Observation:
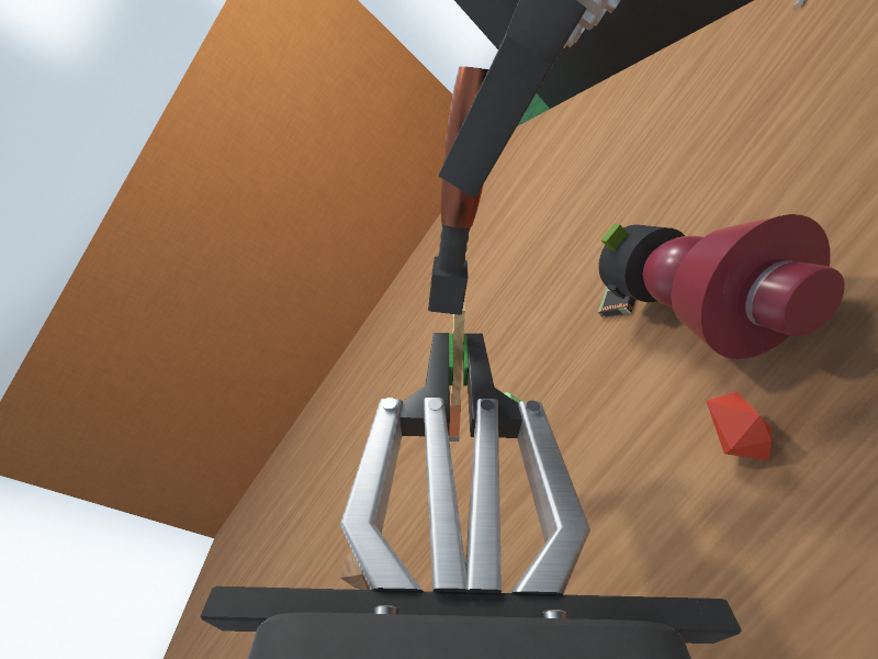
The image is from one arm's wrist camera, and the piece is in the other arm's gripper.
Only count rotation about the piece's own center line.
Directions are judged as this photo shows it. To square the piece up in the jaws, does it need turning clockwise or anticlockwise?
clockwise
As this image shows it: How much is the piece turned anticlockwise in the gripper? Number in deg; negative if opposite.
9
